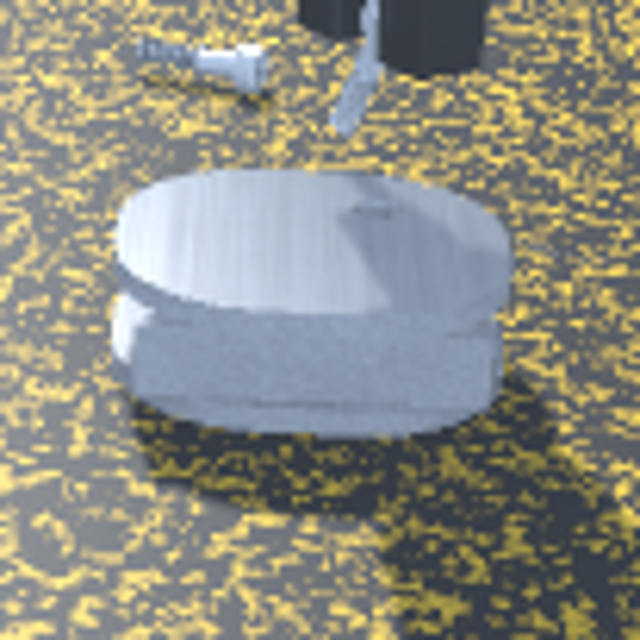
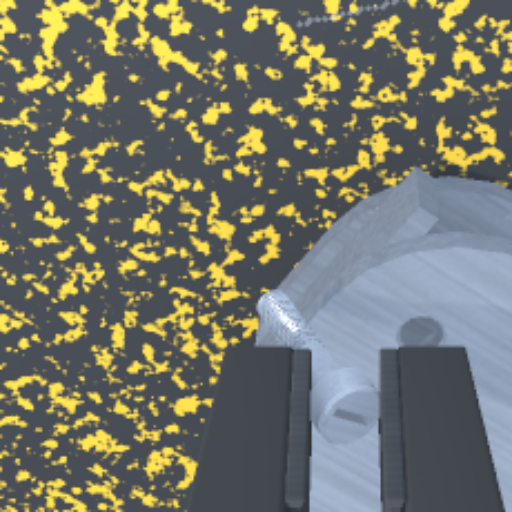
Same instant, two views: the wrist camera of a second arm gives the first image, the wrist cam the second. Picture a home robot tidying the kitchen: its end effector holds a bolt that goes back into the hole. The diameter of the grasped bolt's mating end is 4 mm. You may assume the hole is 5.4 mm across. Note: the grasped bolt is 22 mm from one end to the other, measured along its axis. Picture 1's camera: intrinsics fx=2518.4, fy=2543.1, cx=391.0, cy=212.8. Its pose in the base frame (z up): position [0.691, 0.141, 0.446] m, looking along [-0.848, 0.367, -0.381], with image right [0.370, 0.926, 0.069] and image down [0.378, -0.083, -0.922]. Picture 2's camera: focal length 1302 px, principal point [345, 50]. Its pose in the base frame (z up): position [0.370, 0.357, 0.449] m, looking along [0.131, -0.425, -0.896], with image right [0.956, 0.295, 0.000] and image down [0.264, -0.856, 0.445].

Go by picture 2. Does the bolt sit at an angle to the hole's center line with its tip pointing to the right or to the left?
Left
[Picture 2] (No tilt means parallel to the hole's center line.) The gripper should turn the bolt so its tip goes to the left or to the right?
So the tip goes to the right.
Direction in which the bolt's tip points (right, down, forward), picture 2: [-0.44, -0.40, 0.80]
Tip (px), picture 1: [342, 125]
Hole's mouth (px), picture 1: [375, 209]
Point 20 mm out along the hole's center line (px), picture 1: [385, 64]
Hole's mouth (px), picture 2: [421, 336]
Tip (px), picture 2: [271, 303]
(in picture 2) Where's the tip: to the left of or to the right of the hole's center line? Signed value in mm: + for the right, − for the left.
-18
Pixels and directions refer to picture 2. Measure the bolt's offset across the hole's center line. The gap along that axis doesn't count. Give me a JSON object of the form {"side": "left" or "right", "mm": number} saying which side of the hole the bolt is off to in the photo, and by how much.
{"side": "left", "mm": 18}
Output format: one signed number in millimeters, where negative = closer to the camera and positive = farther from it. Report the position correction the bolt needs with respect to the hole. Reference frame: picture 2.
8
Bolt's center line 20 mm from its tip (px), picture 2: [346, 407]
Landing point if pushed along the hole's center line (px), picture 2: [273, 282]
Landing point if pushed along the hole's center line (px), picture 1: [340, 153]
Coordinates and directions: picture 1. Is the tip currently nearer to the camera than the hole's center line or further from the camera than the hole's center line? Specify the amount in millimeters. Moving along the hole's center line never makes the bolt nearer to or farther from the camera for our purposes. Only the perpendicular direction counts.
Further, 19 mm
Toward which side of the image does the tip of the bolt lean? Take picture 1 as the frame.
Left
